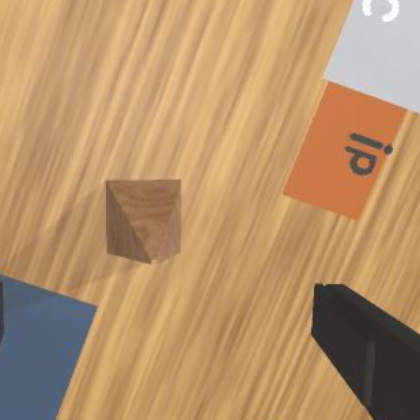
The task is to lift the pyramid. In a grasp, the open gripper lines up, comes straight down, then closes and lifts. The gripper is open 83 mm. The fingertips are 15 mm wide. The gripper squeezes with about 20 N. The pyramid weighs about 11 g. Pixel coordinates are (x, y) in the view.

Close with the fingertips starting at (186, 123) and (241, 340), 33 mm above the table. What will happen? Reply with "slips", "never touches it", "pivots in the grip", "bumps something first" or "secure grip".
never touches it
